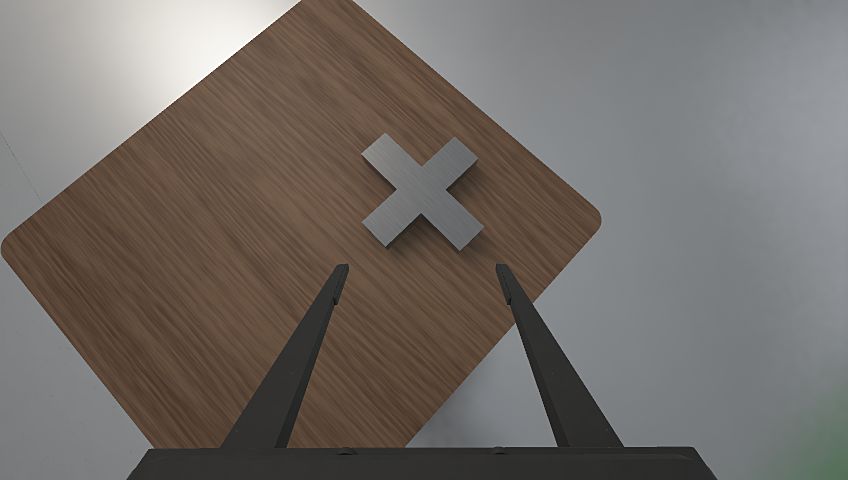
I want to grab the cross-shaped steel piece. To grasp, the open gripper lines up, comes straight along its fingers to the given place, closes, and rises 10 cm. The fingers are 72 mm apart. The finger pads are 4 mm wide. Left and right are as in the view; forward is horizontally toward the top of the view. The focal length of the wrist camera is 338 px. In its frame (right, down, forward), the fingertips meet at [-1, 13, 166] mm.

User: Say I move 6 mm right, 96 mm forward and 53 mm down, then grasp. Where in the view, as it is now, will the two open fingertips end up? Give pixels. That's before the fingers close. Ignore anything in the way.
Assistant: [379, 138] and [482, 138]

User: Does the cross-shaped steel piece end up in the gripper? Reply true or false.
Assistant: false
